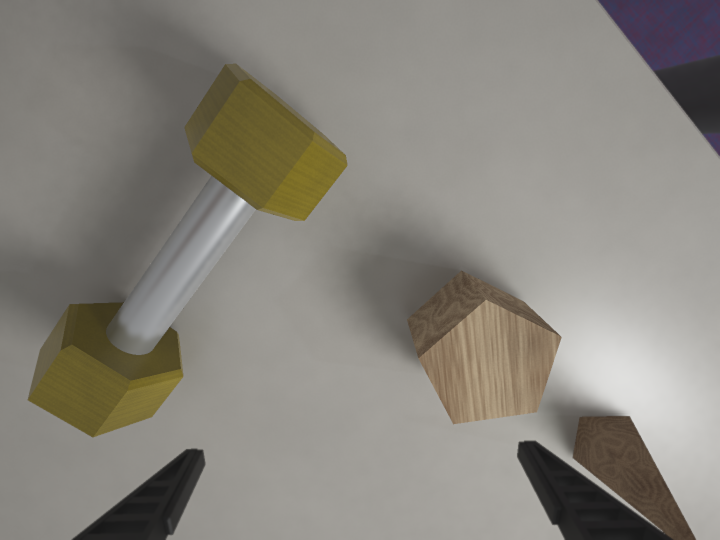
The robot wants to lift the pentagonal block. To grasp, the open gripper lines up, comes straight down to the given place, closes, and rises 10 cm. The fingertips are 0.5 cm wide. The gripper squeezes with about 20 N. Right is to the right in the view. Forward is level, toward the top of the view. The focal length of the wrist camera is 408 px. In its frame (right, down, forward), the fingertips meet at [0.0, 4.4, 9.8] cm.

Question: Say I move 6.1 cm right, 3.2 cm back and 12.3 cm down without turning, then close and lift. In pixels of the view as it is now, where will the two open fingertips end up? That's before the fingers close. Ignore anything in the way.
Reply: [400, 339] and [535, 336]

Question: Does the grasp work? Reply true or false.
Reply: true

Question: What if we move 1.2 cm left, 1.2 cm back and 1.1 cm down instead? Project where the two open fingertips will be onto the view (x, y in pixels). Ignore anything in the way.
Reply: [179, 464] and [452, 457]

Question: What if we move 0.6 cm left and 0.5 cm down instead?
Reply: [185, 443] and [484, 435]

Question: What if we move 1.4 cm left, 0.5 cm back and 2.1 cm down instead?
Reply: [185, 418] and [442, 412]

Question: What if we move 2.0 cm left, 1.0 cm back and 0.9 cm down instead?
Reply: [145, 463] and [425, 456]
